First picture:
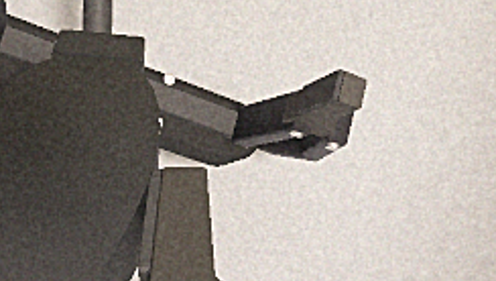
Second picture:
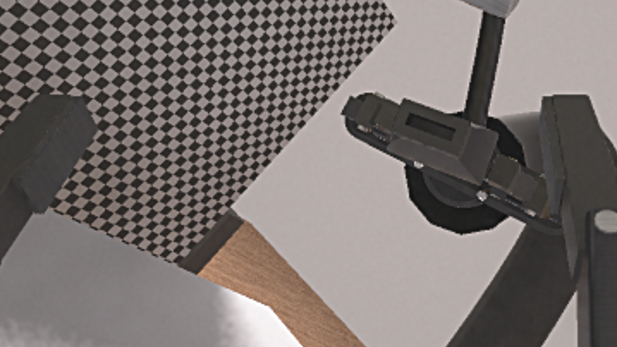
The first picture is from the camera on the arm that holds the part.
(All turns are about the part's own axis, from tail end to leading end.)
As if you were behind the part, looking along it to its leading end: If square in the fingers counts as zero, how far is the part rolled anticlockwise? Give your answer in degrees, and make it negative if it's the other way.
-6.1
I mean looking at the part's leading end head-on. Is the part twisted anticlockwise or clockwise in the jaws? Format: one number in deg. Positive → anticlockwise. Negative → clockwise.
+6.1
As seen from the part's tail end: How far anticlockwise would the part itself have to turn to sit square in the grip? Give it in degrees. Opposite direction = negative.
+6.1
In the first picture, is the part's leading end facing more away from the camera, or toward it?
away
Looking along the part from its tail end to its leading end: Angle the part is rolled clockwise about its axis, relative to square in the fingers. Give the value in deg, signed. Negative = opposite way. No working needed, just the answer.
+6.1
